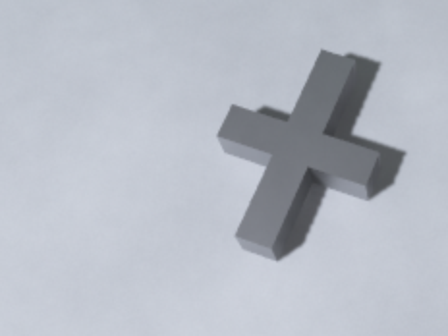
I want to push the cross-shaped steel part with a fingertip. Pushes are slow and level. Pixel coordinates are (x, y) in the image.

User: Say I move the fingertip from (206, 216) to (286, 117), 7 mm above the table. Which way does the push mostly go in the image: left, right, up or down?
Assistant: up

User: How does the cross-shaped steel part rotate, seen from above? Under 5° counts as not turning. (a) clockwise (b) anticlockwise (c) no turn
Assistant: a
